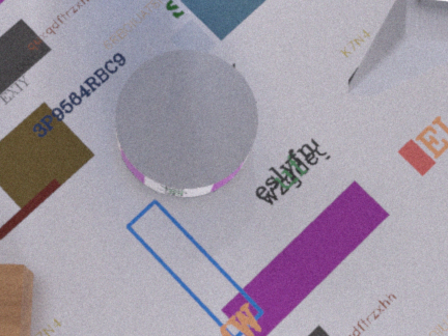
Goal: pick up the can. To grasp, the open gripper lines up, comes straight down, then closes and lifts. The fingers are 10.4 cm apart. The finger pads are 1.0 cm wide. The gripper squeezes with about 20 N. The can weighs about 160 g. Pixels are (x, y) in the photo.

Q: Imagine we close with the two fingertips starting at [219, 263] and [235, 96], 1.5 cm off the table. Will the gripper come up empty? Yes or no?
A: Yes
